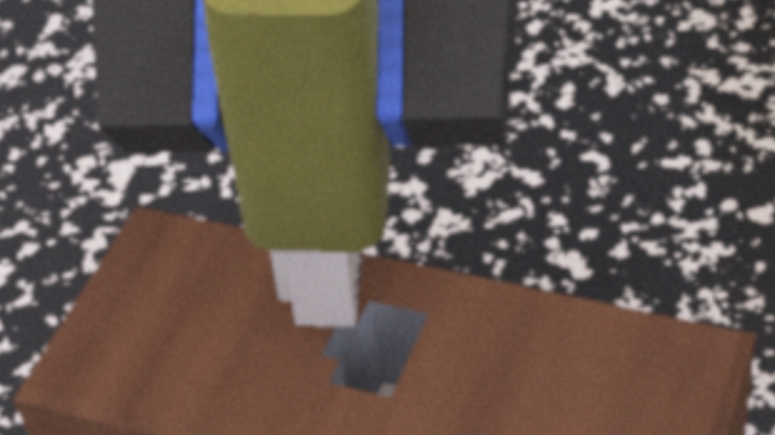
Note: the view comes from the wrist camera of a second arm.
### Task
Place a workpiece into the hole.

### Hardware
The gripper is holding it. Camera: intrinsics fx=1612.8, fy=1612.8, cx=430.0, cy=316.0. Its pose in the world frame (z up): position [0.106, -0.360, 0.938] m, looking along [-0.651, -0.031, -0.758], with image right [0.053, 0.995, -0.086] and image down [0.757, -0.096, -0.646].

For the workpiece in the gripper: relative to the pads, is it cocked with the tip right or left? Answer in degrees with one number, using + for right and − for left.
-3
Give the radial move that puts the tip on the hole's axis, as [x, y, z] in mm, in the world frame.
[8.8, 5.2, 0.0]
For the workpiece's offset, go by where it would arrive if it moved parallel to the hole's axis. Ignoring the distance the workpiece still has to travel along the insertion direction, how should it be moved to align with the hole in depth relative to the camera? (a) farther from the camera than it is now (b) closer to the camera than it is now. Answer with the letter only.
b
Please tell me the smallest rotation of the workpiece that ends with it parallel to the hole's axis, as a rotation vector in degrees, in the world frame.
[3, -5, 0]
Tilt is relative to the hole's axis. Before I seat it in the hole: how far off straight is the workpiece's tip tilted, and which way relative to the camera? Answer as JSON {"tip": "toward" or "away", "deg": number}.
{"tip": "away", "deg": 6}
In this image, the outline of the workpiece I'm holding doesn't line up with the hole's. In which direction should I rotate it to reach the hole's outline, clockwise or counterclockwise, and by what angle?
Clockwise, 16°.
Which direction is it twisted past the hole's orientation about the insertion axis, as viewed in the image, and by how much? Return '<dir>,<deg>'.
counterclockwise,16
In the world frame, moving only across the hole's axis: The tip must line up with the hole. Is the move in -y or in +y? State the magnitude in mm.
5.2 mm +y
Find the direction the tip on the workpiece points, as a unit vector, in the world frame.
[-0.09, -0.05, -0.99]
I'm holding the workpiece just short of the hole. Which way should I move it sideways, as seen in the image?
Right.
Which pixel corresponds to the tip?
(329,285)
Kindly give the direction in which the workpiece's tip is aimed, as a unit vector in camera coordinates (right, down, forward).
[0.03, 0.58, 0.82]
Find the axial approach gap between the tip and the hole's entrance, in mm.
1.3
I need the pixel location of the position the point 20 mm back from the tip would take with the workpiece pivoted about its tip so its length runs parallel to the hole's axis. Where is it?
(304,157)
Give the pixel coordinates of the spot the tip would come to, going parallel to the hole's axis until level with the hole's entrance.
(331,292)
